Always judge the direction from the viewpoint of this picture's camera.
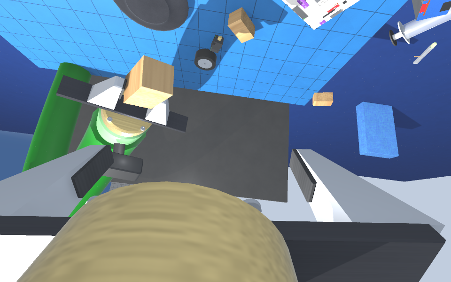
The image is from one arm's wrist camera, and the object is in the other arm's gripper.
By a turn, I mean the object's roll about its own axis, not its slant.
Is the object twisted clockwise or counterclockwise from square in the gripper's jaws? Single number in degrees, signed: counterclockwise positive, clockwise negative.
10
